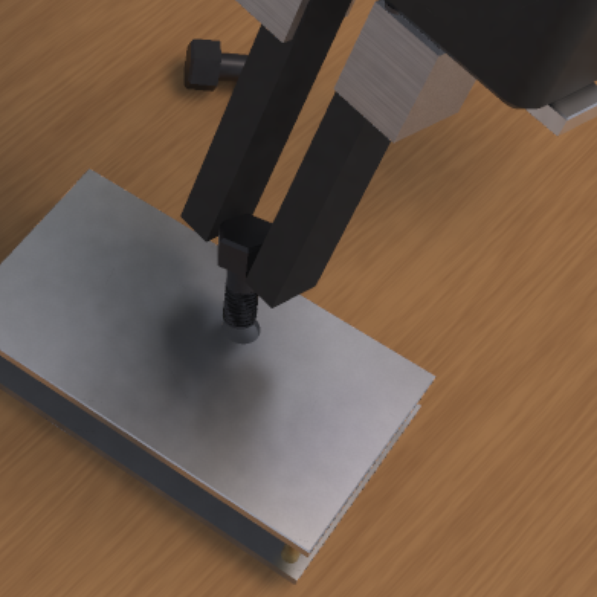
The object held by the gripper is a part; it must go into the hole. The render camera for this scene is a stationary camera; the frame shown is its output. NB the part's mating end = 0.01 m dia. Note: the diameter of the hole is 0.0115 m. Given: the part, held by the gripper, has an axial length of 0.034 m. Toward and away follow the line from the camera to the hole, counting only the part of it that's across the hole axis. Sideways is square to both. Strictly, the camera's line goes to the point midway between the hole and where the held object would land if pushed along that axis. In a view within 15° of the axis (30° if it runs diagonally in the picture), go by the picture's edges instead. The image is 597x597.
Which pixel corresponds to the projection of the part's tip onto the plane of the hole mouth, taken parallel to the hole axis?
[237, 324]
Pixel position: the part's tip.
[239, 318]
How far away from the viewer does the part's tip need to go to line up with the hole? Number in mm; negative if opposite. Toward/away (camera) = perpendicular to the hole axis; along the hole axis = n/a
-1
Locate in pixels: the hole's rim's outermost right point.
[259, 334]
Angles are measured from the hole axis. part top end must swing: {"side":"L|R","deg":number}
{"side":"R","deg":9}
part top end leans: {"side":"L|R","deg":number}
{"side":"L","deg":9}
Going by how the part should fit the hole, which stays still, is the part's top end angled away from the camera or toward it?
The top end is angled 11 degrees away from the camera.
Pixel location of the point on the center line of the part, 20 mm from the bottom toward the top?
[244, 267]
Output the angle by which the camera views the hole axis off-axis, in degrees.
36 degrees
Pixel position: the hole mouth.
[240, 327]
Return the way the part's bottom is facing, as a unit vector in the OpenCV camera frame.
[0.05, 0.78, 0.62]
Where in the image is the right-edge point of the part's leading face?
[255, 321]
